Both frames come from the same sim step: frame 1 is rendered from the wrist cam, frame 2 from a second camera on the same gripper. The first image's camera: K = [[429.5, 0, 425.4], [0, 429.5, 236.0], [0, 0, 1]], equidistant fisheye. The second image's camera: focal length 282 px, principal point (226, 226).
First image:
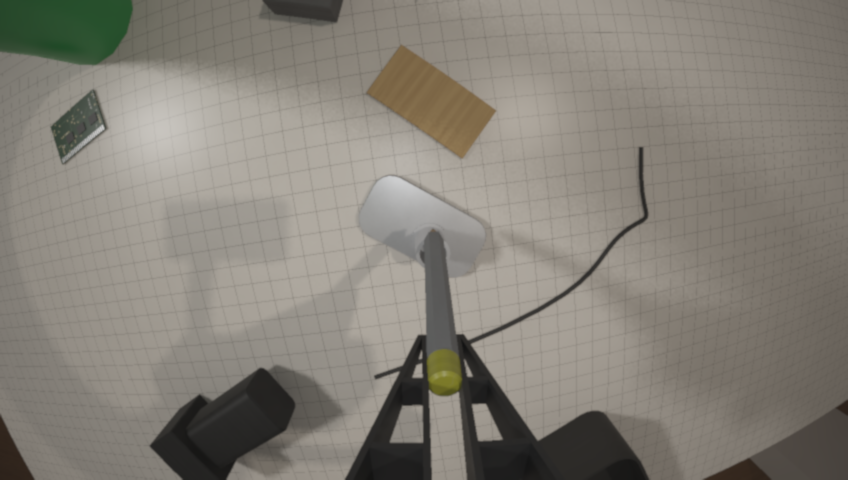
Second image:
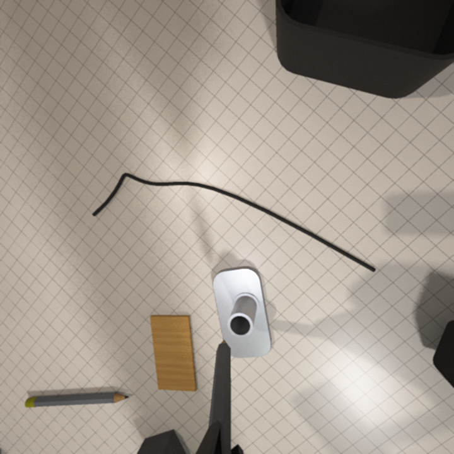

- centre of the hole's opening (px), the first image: (433, 253)
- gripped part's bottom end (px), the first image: (432, 229)
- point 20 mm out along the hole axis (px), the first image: (435, 262)
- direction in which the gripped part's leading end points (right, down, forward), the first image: [-0.01, -0.37, 0.93]
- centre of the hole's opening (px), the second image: (240, 325)
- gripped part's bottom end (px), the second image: (224, 340)
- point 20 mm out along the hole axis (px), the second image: (235, 340)
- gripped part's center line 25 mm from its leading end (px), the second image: (223, 357)
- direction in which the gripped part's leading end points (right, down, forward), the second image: [0.01, -0.02, 1.00]
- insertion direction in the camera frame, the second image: [0.19, -0.12, 0.97]
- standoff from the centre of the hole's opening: 5.5 mm
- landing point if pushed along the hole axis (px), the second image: (225, 336)
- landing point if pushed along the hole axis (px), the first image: (432, 227)
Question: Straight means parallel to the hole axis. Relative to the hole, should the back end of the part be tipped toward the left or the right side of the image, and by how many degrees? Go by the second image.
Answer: Toward the left side, 8 degrees
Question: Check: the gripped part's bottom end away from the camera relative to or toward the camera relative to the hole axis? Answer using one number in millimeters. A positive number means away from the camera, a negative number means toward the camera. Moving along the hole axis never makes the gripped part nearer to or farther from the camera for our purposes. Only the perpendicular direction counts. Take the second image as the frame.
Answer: 12.1
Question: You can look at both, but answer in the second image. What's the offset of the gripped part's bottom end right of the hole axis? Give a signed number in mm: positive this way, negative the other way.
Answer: -7.2
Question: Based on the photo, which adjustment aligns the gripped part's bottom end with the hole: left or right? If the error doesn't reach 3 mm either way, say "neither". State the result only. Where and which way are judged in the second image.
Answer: right
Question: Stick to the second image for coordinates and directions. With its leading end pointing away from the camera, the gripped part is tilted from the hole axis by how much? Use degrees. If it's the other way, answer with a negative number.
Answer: 9
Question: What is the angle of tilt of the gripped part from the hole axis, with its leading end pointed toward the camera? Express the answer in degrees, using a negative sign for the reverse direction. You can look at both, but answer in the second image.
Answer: -9
